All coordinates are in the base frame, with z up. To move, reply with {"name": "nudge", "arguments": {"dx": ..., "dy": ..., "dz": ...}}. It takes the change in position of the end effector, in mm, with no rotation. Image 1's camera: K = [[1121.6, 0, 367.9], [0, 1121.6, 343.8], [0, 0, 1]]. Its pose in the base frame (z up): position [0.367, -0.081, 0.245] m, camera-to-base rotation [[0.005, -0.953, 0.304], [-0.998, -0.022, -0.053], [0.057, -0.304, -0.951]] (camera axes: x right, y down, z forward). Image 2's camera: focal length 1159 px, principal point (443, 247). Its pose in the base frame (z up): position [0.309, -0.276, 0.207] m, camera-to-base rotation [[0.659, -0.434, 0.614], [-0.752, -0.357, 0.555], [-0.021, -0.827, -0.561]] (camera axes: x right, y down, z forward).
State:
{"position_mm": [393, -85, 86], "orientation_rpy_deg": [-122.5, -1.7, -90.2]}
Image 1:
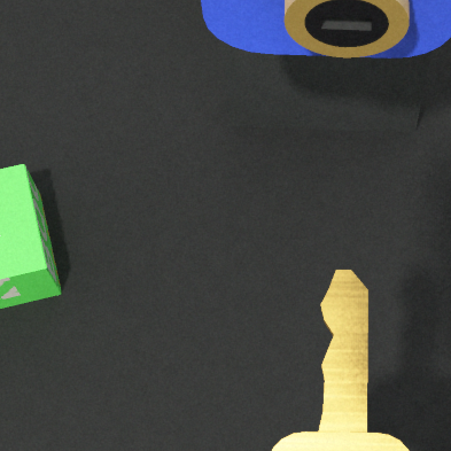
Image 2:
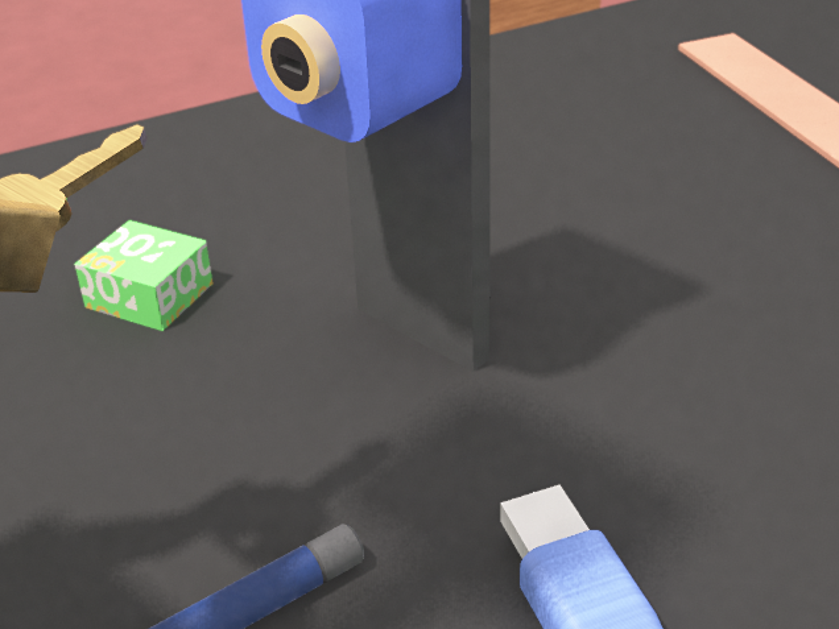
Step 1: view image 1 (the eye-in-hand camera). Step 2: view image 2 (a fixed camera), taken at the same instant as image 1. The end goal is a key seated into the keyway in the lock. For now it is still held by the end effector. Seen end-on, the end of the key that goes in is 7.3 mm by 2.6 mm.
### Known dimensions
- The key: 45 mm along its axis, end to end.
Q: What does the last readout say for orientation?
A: [-122.5, -1.7, -90.2]
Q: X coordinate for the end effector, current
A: 393 mm
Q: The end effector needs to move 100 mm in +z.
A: {"name": "nudge", "arguments": {"dx": 0, "dy": 0, "dz": 100}}
